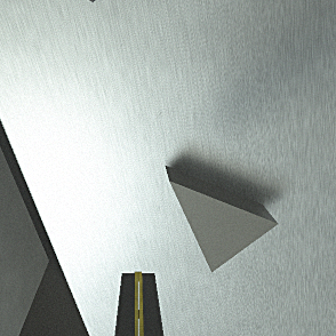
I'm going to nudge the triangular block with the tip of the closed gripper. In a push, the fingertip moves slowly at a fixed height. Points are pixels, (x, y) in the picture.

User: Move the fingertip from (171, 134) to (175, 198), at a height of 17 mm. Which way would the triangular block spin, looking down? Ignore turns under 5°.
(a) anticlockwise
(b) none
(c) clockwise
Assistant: a
